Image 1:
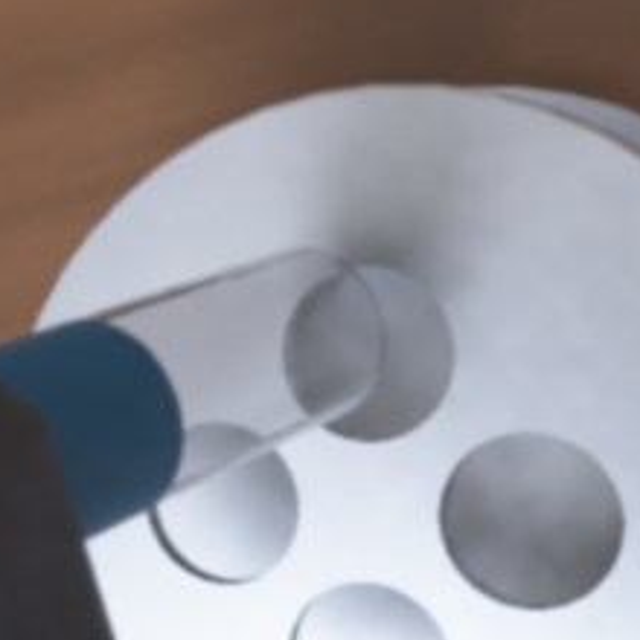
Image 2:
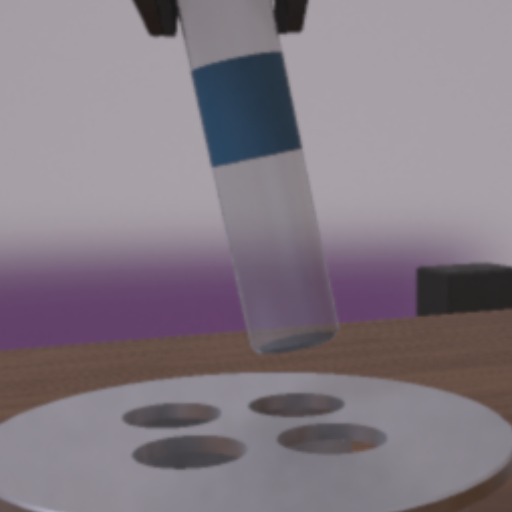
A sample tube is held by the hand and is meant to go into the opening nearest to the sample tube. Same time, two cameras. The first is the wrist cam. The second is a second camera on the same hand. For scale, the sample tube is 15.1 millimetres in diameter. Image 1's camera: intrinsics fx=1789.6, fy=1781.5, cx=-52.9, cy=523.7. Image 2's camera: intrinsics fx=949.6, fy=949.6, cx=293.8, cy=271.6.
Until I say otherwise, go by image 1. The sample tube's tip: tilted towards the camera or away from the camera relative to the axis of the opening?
Towards
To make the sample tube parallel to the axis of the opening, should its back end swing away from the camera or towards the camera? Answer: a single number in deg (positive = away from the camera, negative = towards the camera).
-10
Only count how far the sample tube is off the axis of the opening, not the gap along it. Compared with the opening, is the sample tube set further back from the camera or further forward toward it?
Further back
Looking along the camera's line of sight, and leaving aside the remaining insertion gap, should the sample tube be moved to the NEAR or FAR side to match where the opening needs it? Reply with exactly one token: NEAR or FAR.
NEAR
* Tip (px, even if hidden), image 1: (309, 332)
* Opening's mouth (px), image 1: (366, 355)
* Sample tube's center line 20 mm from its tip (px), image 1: (180, 385)
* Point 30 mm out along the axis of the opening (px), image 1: (233, 401)
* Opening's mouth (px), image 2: (296, 404)
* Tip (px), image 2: (296, 342)
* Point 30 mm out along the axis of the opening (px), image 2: (292, 222)
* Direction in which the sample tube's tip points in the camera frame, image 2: [0.20, 0.97, 0.12]
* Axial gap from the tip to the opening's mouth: 9.7 mm
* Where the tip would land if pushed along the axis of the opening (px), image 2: (297, 399)
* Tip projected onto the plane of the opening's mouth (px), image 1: (348, 321)
